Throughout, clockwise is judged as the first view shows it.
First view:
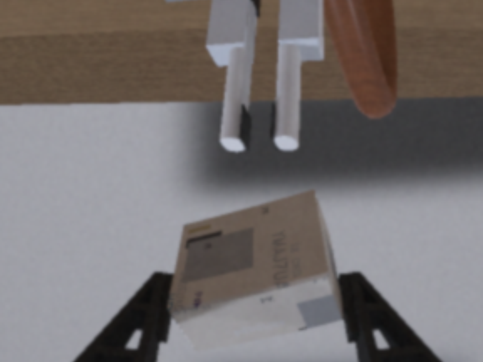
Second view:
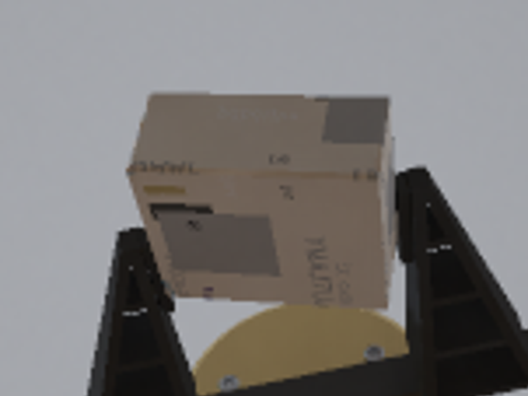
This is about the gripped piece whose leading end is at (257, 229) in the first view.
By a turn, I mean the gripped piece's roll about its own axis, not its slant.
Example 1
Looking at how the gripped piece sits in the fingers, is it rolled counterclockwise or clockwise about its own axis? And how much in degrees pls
18.9° counterclockwise

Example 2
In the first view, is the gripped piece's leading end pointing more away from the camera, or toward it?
Away

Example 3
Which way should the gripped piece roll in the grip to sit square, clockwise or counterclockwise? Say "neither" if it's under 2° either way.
Clockwise
